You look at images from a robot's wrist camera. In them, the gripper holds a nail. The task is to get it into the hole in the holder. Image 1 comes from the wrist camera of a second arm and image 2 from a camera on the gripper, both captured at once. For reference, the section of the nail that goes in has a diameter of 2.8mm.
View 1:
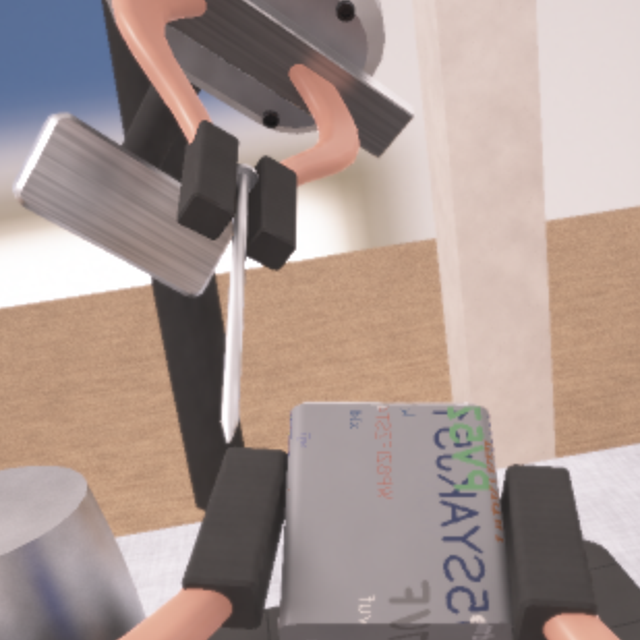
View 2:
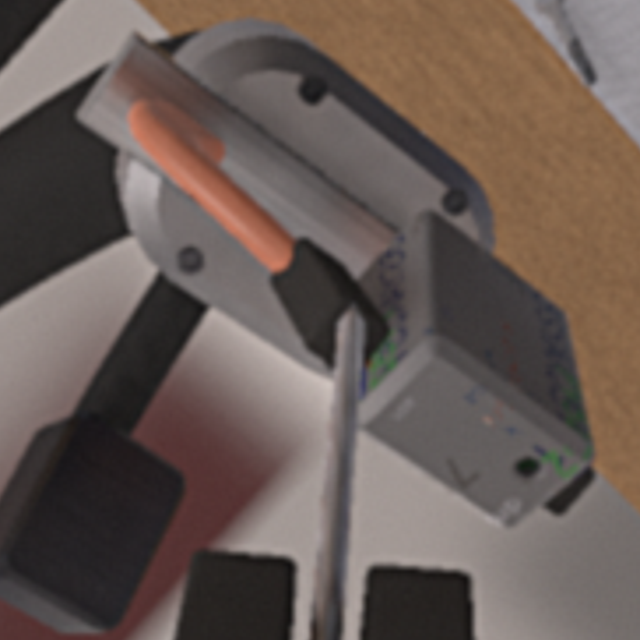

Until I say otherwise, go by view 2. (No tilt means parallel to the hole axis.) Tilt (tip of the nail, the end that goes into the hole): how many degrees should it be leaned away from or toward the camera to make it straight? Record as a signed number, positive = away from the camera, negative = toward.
-2.8°

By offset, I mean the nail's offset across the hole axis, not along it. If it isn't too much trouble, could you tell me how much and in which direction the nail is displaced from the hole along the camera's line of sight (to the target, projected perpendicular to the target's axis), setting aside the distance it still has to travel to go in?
26 mm toward the camera

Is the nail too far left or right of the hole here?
left

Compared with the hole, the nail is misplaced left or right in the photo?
Left
